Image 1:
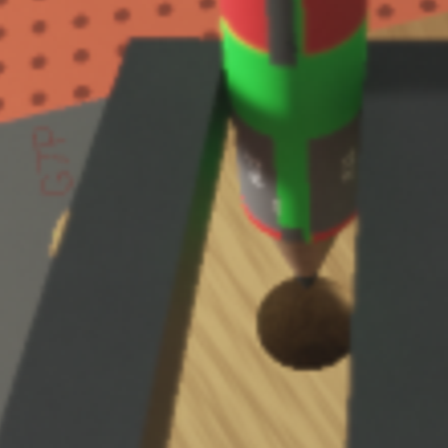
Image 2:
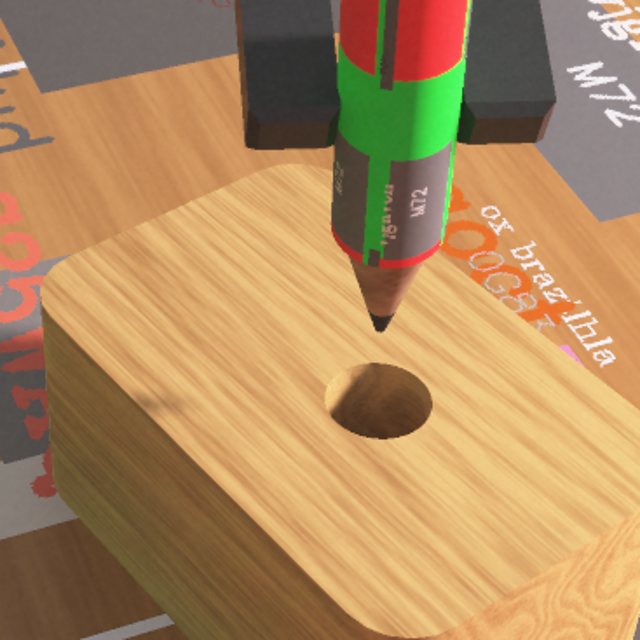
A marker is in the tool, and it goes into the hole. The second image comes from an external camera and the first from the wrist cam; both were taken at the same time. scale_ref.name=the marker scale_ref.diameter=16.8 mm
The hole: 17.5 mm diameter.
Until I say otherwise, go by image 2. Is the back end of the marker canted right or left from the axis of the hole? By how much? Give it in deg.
Left, 1 degree
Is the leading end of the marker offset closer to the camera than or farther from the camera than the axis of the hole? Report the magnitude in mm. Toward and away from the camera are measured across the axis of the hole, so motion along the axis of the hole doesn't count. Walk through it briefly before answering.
Image 2: lower end at (380, 328), hole at (378, 400)
Image 1: lower end at (306, 283), hole at (308, 322)
Let g be the gap along the axis, d the offset away from image 2's camera, and s the offset to the right in image 2
s ≈ -0.9 mm
In image 2 it looks 11.2 mm out along the axis: 0.71 g + 0.7 d = 11.2
In image 1 it looks 5.9 mm out along the axis: 0.38 g - 0.84 d + 0.38 s = 5.9
Solving: g = 16.0 mm, d = -0.2 mm
Answer: Closer, 0.2 mm
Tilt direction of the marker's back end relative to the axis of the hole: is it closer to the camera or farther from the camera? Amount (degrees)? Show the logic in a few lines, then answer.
Lower end at (380, 328)
50 mm back along its center line: (398, 93)
If it were straight, that would be at (406, 61)
The difference has a component of 29.6 px closer to the camera
At about 4.17 px/mm, that's 29.6 / 4.17 = 7.1 mm
Its back end leans asin(7.1 / 50) = 8° that way, so its lower end points farther from the camera
Answer: Closer, 8 degrees
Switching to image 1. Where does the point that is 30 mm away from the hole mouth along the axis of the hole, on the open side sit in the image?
(293, 243)
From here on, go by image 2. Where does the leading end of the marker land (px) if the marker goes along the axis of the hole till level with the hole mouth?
(373, 400)
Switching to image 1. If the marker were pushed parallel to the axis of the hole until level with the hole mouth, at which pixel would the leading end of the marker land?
(314, 322)
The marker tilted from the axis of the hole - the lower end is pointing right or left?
Left
